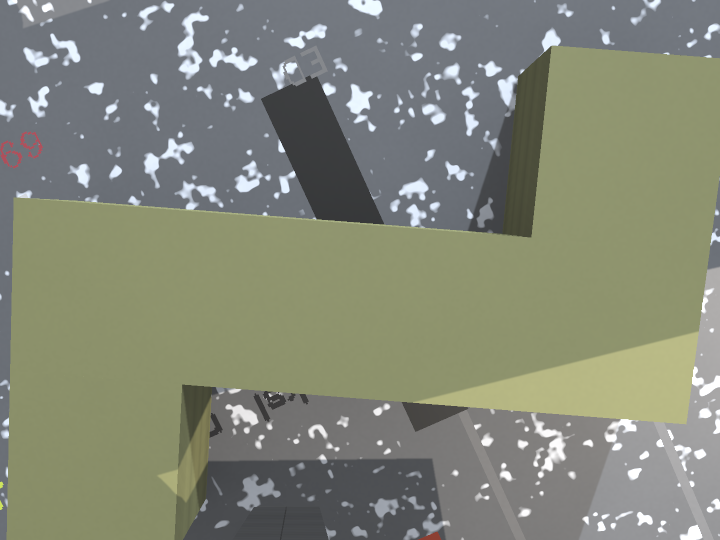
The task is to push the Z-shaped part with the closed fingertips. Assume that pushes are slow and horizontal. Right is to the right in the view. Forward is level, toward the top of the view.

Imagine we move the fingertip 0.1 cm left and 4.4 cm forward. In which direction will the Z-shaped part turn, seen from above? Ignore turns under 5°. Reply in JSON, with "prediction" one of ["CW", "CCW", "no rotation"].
{"prediction": "CW"}

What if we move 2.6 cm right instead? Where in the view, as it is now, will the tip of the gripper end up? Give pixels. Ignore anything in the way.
(451, 516)
